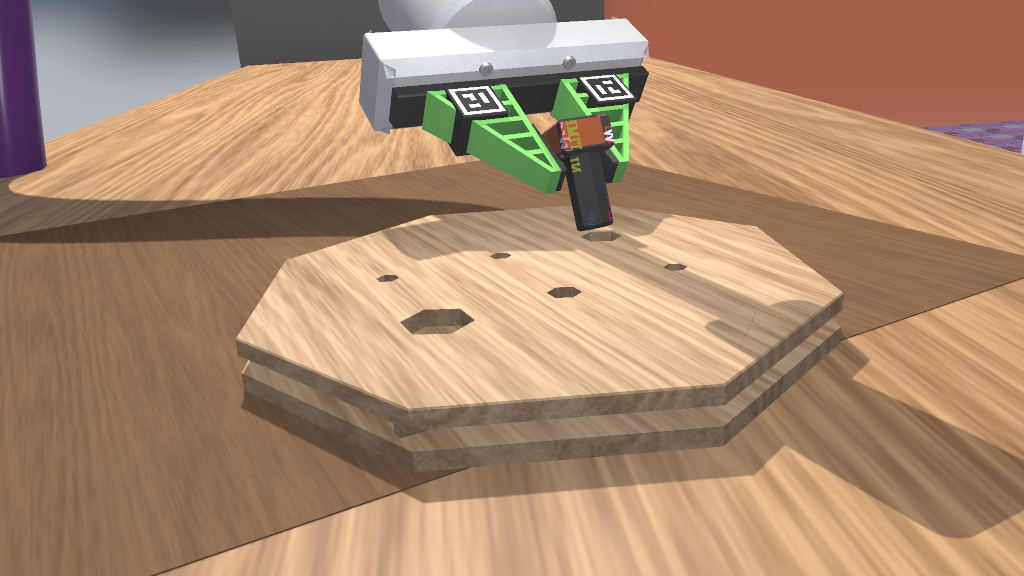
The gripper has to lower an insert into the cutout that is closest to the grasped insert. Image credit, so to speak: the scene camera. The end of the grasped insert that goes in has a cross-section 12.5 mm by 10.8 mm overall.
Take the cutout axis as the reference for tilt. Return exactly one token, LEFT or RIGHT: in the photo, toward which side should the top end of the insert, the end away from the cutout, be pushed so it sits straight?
RIGHT
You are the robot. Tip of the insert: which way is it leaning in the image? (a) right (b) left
a
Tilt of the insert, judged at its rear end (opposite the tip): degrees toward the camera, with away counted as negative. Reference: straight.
-19°
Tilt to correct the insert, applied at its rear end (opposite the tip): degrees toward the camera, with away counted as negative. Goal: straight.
19°
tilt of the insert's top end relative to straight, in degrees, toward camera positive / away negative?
-19°
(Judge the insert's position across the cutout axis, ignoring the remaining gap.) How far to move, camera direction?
2.3 mm toward the camera.
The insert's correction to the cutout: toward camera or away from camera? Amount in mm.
Toward camera, 2.3 mm.
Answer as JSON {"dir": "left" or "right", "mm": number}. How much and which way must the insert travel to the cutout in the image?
{"dir": "right", "mm": 1.8}
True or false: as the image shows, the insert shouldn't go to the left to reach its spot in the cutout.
True
